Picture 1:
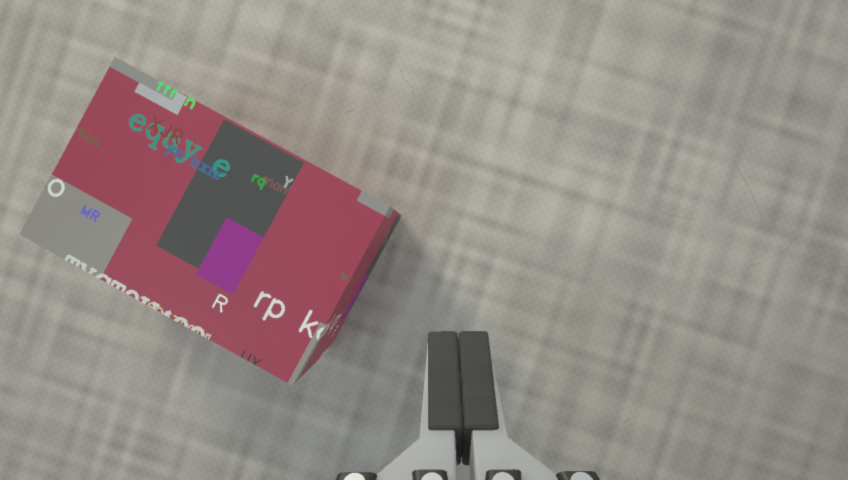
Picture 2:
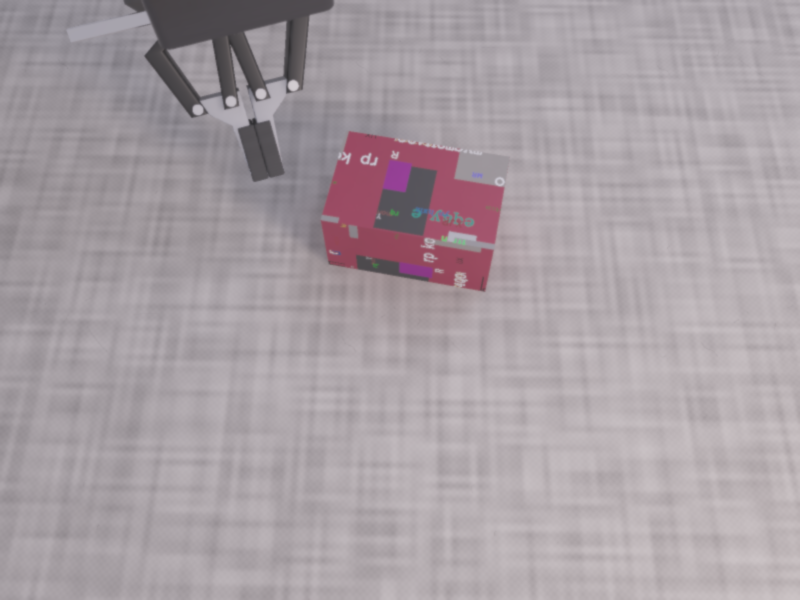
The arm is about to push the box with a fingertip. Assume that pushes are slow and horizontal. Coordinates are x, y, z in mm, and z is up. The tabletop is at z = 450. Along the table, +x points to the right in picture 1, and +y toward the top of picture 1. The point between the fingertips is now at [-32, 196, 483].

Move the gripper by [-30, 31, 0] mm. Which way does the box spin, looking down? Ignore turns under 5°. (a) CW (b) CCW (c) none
b

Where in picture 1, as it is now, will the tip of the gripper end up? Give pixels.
[345, 237]

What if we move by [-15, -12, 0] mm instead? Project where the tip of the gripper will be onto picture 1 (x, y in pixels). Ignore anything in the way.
[401, 395]

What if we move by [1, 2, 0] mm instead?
[460, 344]

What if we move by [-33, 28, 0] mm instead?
[335, 247]
